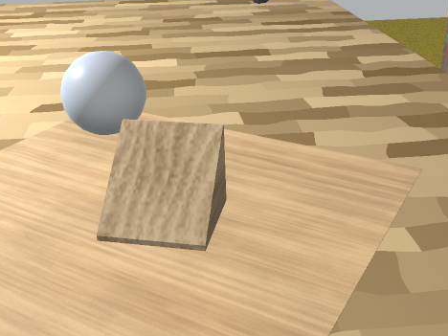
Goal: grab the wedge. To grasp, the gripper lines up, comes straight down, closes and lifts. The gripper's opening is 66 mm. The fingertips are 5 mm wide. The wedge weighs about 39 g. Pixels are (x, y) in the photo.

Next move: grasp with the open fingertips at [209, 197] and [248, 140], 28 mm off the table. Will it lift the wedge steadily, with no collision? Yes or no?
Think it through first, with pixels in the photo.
Way in: clear.
Between the pads: nothing. They close 3 mm to the side of it.
Answer: No
